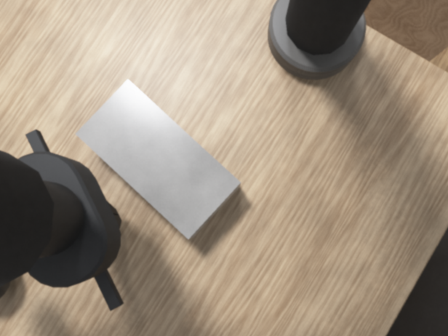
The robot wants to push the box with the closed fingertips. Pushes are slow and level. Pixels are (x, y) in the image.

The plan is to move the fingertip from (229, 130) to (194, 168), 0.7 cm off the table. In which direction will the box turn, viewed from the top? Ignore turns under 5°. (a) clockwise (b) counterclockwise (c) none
a
